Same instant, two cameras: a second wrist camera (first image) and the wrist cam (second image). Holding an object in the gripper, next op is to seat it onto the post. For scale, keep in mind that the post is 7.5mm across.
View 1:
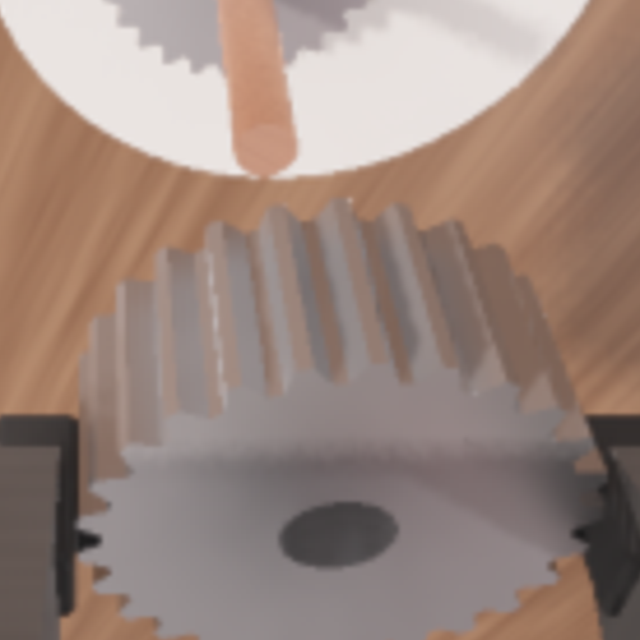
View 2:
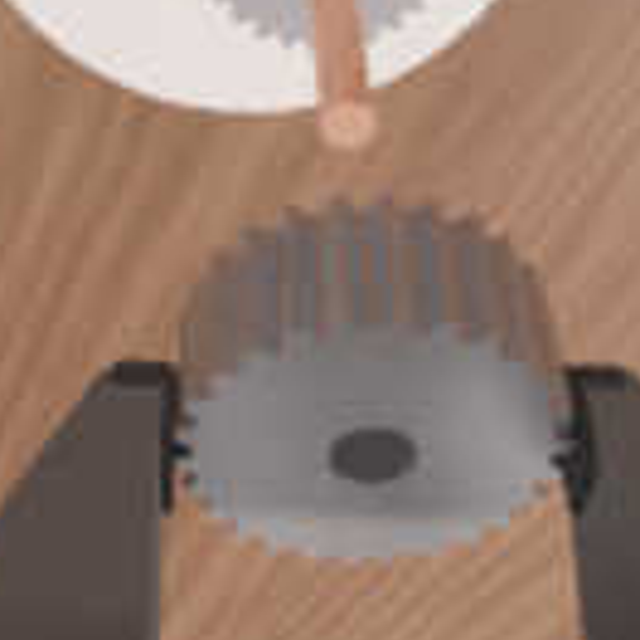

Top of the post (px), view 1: (266, 150)
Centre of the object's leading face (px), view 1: (309, 374)
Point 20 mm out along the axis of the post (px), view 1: (283, 270)
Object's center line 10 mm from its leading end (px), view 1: (325, 463)
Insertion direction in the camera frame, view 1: [0.00, -0.69, 0.73]
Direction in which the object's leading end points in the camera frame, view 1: [-0.03, -0.69, 0.72]
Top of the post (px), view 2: (348, 125)
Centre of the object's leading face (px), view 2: (363, 335)
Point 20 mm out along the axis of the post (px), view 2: (359, 229)
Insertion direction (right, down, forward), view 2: [-0.03, -0.77, 0.64]
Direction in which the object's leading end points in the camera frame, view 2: [-0.01, -0.76, 0.64]
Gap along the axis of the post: 0.0356 m
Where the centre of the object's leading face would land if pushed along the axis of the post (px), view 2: (341, 135)
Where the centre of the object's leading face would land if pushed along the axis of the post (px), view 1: (273, 138)
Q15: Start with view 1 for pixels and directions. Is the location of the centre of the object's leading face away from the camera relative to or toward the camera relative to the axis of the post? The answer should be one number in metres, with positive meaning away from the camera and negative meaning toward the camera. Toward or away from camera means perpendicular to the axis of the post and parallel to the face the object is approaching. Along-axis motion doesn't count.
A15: -0.0015
